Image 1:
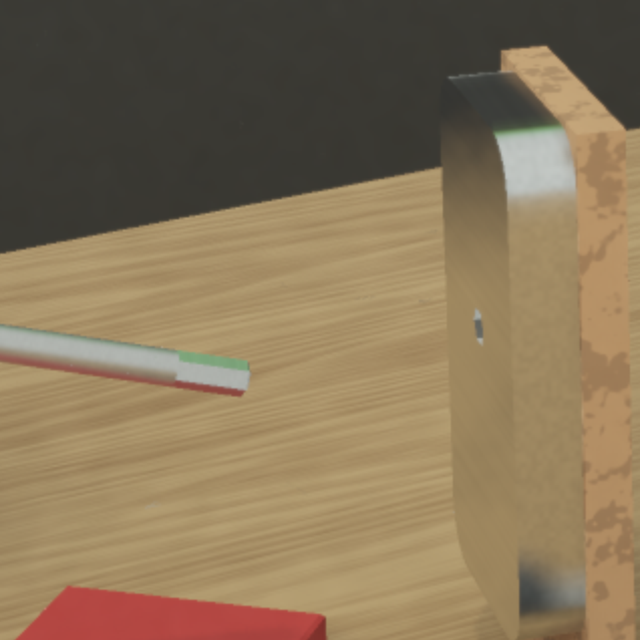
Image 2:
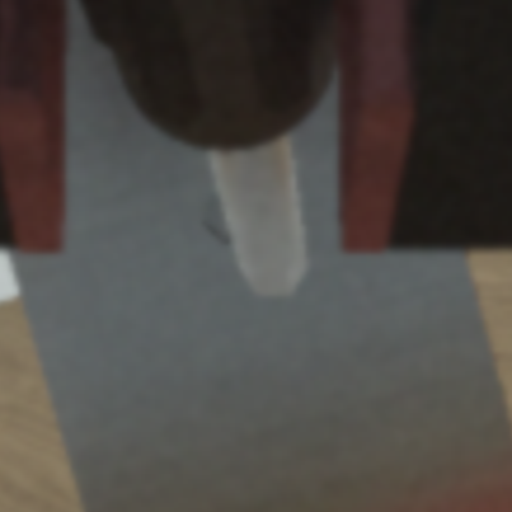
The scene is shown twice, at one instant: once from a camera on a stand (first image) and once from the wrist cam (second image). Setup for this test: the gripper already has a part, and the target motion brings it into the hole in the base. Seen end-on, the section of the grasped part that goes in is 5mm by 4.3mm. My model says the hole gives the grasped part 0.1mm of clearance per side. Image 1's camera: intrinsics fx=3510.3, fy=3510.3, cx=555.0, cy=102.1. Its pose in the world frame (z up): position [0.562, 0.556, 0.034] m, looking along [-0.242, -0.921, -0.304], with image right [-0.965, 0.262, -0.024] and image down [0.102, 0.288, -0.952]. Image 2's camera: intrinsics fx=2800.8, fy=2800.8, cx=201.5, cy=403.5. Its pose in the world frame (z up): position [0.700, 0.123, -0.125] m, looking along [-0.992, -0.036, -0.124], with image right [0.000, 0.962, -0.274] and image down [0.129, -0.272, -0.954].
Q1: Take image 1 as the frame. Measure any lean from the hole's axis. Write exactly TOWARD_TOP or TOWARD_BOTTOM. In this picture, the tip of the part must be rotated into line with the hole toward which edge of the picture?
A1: TOWARD_TOP
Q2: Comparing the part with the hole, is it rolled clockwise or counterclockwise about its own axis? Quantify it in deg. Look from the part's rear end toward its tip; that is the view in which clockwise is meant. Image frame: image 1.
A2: Clockwise, 16 deg
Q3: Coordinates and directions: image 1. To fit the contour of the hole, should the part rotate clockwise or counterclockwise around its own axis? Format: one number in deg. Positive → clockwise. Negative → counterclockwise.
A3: -16
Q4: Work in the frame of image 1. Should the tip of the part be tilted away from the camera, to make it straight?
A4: No
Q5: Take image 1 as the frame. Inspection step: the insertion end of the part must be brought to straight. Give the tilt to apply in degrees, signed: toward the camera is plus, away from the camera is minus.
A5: 7°
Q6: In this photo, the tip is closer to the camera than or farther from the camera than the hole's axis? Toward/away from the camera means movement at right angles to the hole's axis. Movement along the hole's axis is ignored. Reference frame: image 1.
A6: Closer
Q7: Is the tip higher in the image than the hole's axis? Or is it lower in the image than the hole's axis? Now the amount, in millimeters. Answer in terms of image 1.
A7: Lower, 3.3 mm
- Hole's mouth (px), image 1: (478, 326)
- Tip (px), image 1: (245, 379)
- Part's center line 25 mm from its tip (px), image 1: (63, 352)
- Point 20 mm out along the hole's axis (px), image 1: (334, 343)
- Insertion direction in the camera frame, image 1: [0.96, -0.10, 0.24]
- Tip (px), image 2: (274, 268)
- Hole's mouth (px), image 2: (231, 215)
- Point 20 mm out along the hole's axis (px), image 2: (234, 230)
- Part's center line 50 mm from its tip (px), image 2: (238, 96)
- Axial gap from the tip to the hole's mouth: 32.7 mm
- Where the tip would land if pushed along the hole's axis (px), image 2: (264, 237)
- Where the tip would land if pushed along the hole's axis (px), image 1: (483, 350)
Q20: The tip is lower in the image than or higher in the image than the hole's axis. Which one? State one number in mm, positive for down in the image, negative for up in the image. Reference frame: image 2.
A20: 1.9
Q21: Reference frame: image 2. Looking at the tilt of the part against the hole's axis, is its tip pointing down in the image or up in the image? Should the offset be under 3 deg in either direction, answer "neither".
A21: Down
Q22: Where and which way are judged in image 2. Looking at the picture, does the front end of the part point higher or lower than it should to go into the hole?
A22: lower
